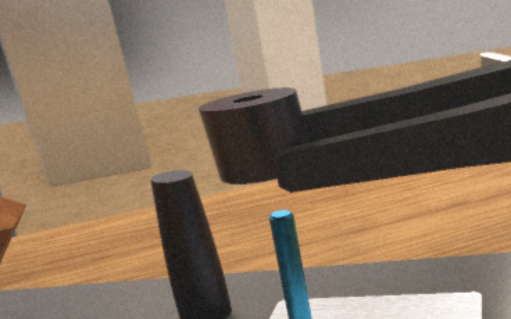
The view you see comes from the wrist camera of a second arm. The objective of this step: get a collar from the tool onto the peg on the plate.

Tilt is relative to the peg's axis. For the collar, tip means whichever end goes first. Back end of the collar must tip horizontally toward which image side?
Right
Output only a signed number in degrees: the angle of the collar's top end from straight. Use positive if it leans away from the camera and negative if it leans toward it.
3
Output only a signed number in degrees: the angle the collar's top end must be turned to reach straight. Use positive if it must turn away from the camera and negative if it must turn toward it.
-3
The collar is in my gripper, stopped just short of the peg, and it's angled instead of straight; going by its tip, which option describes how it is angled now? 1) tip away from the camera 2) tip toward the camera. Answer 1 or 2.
2
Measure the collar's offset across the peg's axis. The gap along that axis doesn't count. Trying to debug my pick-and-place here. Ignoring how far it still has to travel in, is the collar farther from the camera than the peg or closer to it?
Closer
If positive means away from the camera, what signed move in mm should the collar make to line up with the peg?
+3.3 mm
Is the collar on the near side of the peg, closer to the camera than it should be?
Yes
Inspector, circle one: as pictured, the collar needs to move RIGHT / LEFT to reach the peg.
Right
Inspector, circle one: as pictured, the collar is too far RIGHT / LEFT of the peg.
Left
